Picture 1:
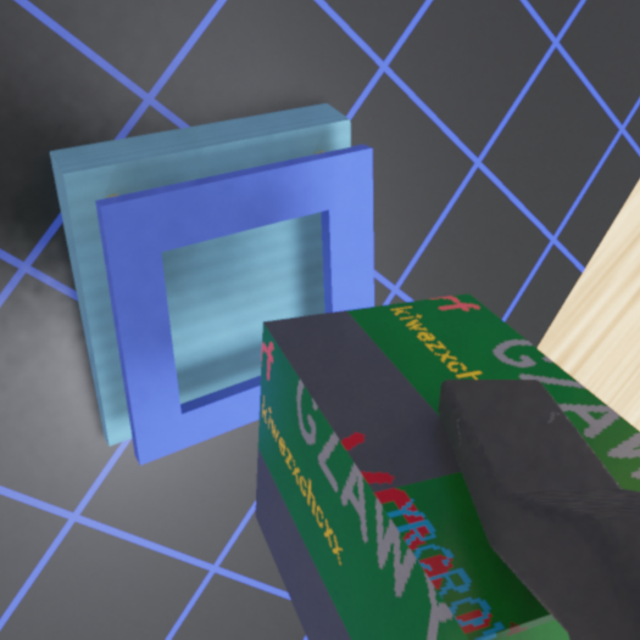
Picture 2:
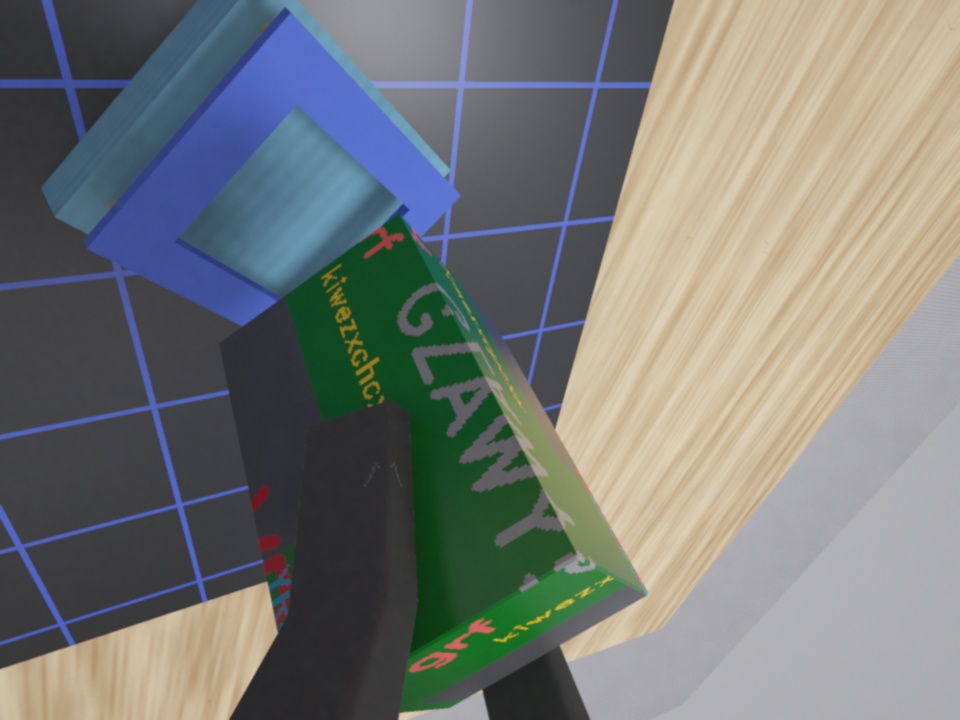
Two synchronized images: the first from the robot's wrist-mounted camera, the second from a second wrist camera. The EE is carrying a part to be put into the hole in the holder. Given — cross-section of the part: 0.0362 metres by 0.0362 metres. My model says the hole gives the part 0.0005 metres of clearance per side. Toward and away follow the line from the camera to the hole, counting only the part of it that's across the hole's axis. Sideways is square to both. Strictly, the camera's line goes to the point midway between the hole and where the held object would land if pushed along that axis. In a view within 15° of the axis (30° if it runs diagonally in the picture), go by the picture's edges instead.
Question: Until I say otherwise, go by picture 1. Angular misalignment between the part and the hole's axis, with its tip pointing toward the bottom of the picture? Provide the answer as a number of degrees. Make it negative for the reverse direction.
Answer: -7

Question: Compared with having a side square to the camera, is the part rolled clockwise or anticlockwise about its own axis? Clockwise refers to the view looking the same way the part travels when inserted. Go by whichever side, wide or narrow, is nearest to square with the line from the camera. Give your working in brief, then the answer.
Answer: Across its tip, its midline runs from [258, 422] to [455, 385]
Square to the camera, that would run from [274, 471] to [446, 336]
So it's rolled about 35° clockwise
Answer: Clockwise

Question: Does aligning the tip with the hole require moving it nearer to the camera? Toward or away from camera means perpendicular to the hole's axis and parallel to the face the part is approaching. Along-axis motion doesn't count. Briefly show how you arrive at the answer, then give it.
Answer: Picture 1: tip at [362, 402], hole at [256, 310]
Picture 2: tip at [370, 330], hole at [302, 224]
Let g be the gap along the axis, d the offset away from picture 1's camera, and s the offset downward in picture 1
s ≈ -0.8 mm
In picture 1 it looks 23.5 mm out along the axis: 0.6 g + 0.8 d = 23.5
In picture 2 it looks -0.2 mm across the axis (right is positive): 0.81 d - 0.58 s = -0.2
Solving: g = 40.3 mm, d = -0.8 mm
Answer: No

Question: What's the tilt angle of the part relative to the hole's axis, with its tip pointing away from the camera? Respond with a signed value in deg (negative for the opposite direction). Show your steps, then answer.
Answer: If it were straight, the part would be seen about 47° from end-on
It's seen about 43° from end-on
Its rear end leans 47 - 43 = 4° nearer to the camera, so its tip points further from the camera
Answer: +4

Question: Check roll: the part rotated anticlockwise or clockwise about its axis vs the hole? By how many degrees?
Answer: 6° clockwise

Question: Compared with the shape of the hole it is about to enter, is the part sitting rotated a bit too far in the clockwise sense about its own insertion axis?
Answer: Yes

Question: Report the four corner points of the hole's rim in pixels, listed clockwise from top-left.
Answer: [161, 252], [329, 209], [334, 358], [181, 414]

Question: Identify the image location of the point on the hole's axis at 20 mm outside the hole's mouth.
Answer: [302, 354]

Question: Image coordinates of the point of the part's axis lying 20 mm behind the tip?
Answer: [419, 480]

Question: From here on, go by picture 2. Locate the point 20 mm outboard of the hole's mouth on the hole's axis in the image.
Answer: [334, 273]

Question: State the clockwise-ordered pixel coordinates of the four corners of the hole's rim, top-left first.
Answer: [296, 104], [409, 209], [306, 317], [174, 242]

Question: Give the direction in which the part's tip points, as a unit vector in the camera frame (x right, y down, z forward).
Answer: [-0.38, -0.73, 0.57]

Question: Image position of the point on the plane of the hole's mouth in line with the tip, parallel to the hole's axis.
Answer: [299, 221]

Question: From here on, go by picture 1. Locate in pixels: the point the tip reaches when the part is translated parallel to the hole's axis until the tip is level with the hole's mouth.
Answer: [256, 305]
